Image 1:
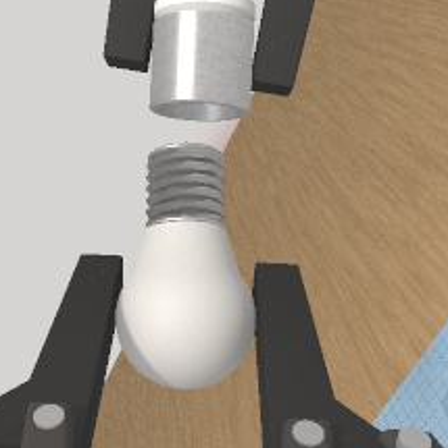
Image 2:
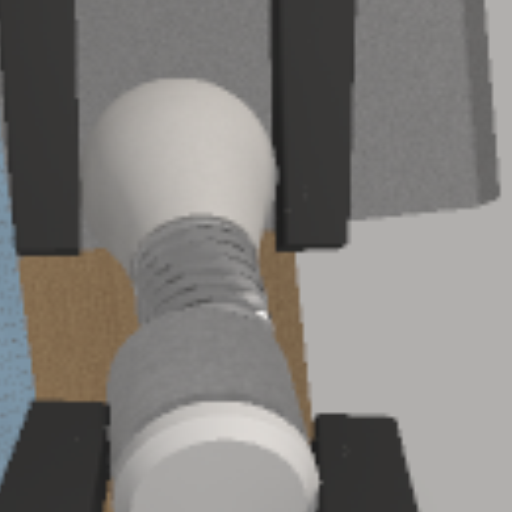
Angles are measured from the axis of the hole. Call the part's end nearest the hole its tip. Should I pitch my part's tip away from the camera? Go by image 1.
No.
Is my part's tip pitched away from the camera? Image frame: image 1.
Yes.
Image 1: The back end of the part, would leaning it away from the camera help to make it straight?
Yes
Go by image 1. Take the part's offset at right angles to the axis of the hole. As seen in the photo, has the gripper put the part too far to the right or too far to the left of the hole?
It has put it too far to the left.
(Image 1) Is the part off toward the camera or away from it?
away
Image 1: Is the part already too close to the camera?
No
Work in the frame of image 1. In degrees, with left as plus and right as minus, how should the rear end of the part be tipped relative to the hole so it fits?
+3°
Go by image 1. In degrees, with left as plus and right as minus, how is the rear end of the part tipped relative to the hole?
-3°
